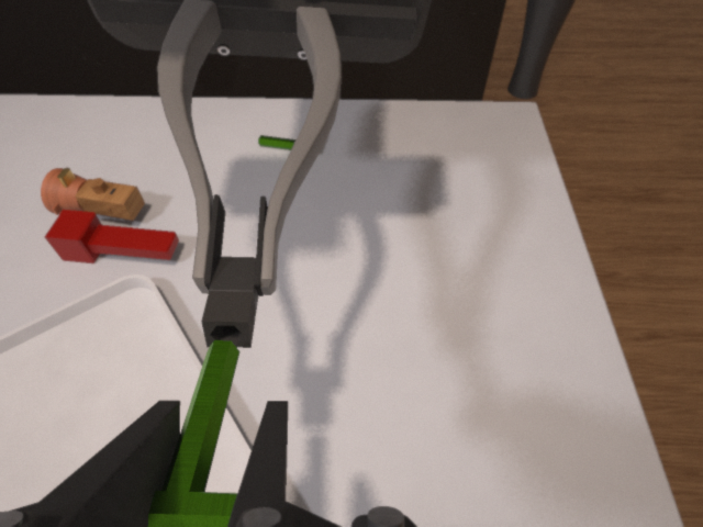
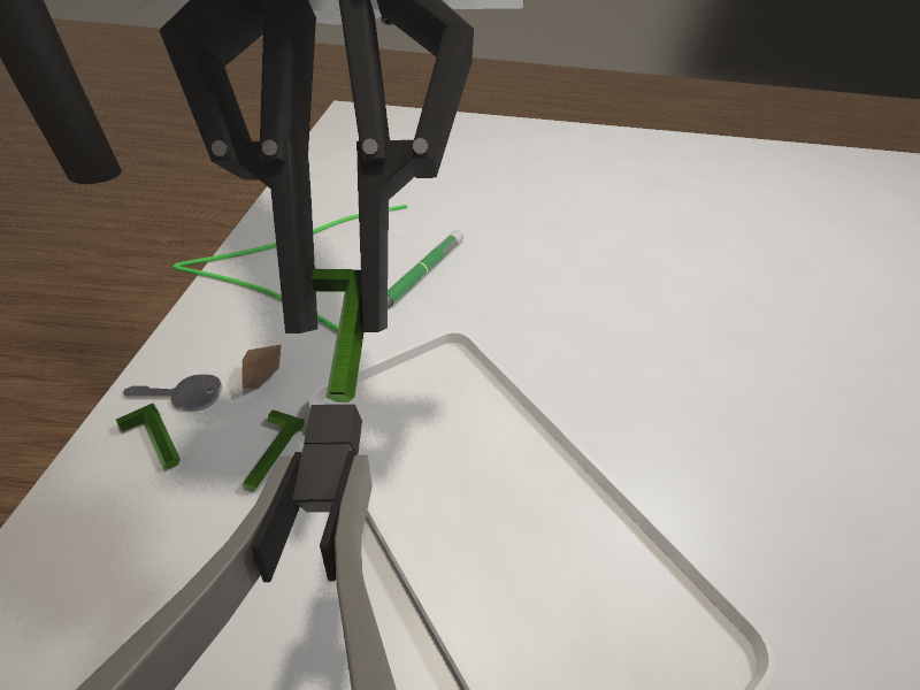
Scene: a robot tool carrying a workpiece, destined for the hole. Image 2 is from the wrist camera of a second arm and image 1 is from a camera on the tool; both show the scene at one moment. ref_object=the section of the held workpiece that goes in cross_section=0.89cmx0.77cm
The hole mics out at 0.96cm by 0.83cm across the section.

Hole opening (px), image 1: [226, 335]
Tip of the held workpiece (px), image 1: [224, 349]
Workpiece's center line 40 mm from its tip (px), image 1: [183, 490]
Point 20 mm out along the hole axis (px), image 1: [214, 397]
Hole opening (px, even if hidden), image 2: [337, 412]
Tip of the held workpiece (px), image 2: [340, 398]
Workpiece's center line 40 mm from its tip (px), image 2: [357, 291]
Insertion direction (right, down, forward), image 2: [0.02, 0.82, -0.57]
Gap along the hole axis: 5 mm
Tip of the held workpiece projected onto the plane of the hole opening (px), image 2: [337, 413]
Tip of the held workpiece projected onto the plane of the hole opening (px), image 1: [227, 335]

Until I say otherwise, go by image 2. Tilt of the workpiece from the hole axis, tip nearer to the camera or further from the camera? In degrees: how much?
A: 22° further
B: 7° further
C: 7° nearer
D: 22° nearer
B

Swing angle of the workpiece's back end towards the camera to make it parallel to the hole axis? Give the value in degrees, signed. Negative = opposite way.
-7

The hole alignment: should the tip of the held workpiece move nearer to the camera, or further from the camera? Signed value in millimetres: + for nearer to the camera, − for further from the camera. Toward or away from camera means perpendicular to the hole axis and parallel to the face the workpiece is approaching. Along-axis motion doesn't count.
0

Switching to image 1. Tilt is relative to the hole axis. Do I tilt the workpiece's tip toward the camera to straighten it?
Yes.
